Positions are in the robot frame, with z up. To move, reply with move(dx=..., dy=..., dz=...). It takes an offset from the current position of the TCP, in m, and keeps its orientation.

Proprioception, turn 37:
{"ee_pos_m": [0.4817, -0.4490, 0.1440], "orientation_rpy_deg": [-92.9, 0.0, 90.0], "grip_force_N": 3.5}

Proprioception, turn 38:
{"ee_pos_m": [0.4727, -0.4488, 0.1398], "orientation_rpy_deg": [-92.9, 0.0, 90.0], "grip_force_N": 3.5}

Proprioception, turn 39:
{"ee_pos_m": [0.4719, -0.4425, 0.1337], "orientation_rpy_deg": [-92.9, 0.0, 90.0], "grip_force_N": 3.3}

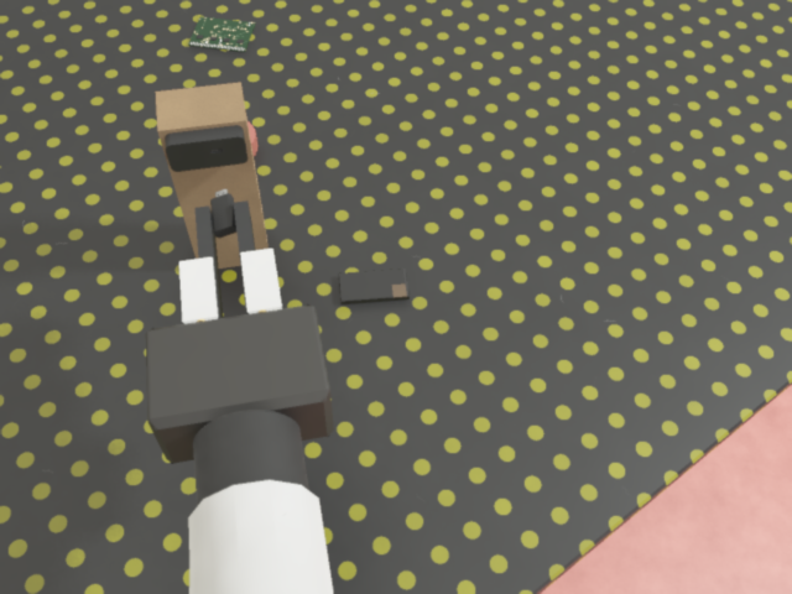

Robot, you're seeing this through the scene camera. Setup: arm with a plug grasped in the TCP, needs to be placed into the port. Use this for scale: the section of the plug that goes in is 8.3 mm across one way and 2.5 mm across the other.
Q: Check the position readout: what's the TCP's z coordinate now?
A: 0.1337 m

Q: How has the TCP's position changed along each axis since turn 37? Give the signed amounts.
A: [-0.0098, 0.0065, -0.0103]
